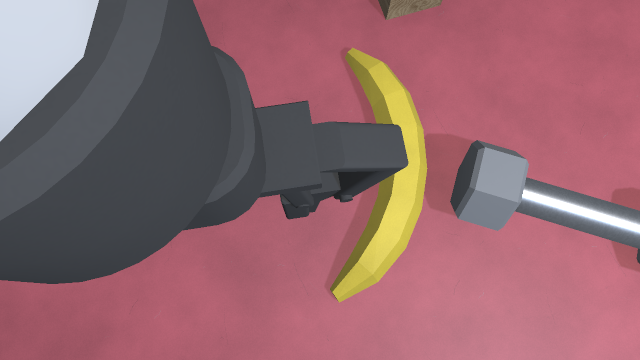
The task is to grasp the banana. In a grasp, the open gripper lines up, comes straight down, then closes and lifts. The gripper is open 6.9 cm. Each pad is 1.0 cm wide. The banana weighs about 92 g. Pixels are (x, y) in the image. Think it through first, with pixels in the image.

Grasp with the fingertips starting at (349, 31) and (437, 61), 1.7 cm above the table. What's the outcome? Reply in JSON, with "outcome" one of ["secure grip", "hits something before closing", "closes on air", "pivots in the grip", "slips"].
Way in: clear.
Between the pads: nothing. They close 0.9 cm to the side of it.
Answer: {"outcome": "closes on air"}
